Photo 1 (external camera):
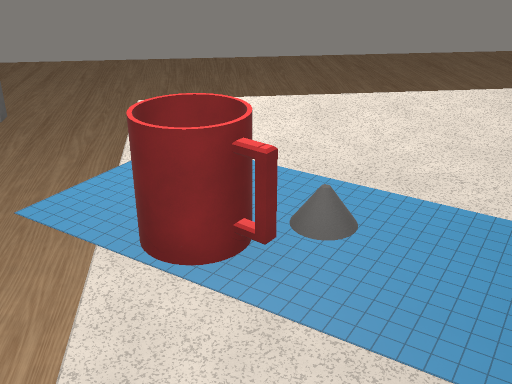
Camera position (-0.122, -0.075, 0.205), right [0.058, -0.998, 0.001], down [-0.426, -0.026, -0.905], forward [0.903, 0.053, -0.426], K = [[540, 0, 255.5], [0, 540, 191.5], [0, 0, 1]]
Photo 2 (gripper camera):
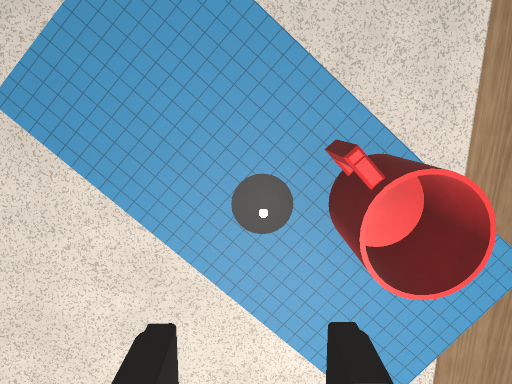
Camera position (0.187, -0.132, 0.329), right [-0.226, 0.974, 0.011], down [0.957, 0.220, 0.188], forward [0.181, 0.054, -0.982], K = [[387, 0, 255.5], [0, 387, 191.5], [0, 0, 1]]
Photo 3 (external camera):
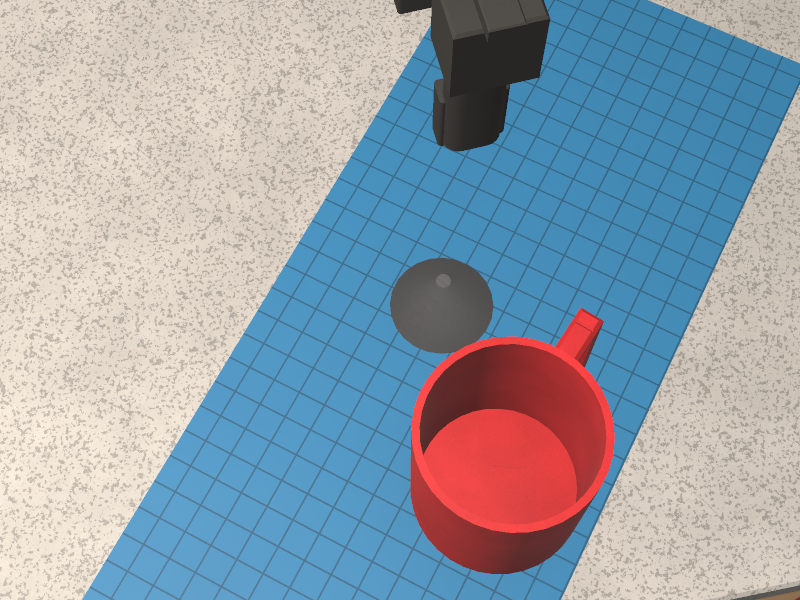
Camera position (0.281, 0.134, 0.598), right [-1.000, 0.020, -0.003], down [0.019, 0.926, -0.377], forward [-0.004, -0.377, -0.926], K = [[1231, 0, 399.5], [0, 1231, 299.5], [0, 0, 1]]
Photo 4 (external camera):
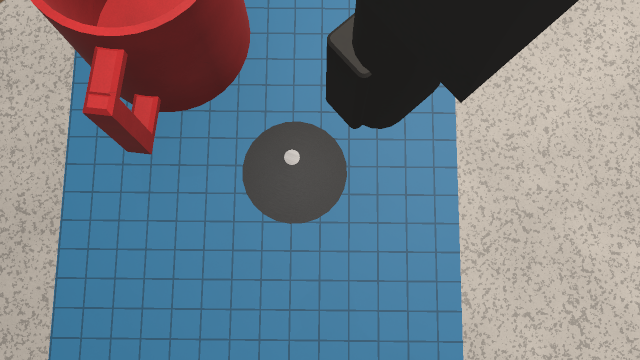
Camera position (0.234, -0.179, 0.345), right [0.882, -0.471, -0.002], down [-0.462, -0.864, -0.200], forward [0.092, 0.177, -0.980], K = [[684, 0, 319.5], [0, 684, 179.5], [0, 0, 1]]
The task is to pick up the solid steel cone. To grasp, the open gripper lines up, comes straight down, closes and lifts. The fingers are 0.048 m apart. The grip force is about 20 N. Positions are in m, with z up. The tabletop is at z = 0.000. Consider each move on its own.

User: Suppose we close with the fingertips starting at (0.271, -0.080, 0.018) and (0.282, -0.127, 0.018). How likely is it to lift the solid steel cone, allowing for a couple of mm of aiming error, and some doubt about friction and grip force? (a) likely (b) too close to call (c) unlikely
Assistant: c

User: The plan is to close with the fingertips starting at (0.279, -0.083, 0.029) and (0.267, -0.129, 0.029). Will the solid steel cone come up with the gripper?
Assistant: No
